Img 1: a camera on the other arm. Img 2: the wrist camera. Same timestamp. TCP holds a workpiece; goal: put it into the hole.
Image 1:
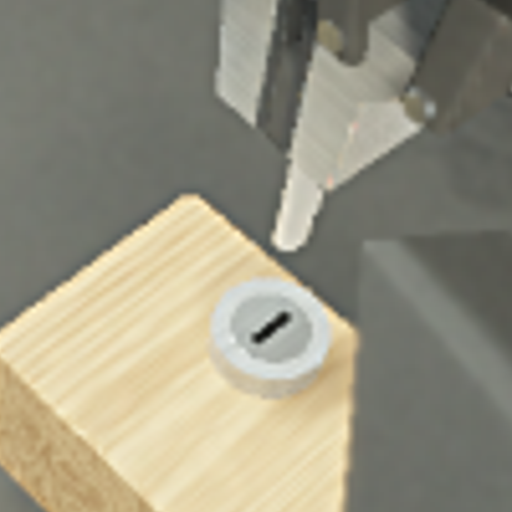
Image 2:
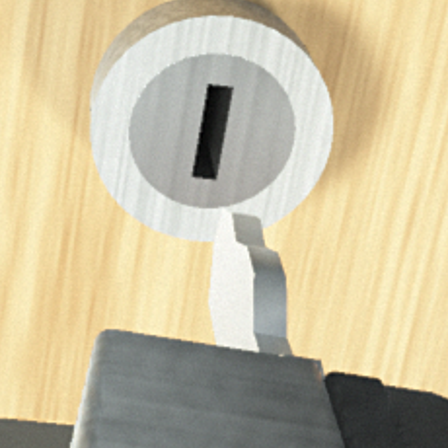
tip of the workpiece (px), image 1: (293, 243)
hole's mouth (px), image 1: (271, 327)
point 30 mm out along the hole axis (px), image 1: (297, 225)
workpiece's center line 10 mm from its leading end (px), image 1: (302, 206)
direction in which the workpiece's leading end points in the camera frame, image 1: [0.00, 0.58, 0.81]
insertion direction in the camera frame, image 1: [0.00, 0.58, 0.81]
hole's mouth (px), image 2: (212, 132)
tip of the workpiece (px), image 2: (232, 227)
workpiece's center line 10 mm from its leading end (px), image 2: (251, 305)
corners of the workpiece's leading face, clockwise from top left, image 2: (222, 208), (250, 213), (241, 246), (214, 242)
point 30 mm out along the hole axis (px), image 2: (259, 318)
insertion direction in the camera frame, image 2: [-0.04, -0.32, 0.95]
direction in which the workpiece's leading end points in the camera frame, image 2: [-0.04, -0.32, 0.95]
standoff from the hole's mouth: 22 mm
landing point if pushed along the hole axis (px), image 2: (202, 109)
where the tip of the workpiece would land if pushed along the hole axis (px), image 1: (274, 317)
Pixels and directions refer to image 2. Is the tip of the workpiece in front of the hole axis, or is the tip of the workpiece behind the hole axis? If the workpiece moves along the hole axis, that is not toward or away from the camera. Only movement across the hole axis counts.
in front
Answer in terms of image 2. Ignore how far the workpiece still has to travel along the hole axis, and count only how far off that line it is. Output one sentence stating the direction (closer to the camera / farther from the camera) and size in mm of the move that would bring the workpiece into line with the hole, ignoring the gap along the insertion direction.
Move it 2 mm farther from the camera.
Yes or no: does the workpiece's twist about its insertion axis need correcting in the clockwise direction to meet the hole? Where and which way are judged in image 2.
No
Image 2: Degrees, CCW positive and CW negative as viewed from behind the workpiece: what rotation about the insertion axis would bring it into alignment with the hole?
3°
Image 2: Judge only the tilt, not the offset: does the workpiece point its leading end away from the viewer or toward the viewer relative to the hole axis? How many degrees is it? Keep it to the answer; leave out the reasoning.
0 degrees
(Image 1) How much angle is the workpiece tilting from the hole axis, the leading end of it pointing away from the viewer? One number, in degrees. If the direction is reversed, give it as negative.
0
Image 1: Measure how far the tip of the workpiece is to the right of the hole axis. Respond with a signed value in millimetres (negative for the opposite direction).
0
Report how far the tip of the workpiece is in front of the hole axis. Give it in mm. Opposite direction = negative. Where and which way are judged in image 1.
-2
